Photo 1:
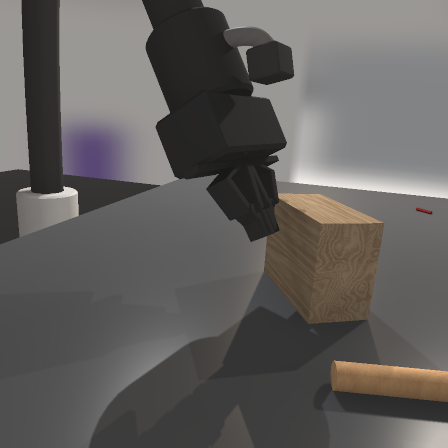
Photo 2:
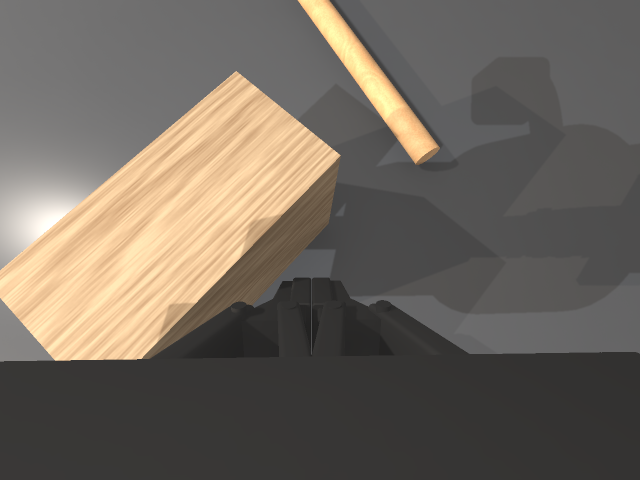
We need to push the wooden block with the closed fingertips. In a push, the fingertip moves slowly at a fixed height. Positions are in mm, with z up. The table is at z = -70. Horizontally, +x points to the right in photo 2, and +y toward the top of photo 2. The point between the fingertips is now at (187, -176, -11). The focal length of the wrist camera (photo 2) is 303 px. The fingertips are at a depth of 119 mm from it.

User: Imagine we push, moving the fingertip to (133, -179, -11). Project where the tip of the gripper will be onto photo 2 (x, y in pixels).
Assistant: (171, 308)

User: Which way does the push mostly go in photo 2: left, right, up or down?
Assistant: left

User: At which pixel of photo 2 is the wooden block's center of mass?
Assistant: (214, 243)

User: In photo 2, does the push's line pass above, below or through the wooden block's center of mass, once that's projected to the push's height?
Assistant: Below it

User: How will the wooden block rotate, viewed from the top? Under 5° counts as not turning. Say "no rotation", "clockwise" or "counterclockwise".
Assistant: clockwise
